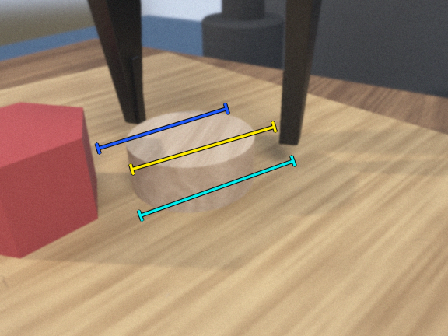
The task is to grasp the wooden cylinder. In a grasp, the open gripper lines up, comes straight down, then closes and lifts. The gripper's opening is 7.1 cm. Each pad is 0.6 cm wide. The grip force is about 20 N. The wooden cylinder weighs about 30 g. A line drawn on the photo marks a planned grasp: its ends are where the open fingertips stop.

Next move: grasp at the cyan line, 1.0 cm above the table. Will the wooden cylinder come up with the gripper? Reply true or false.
false
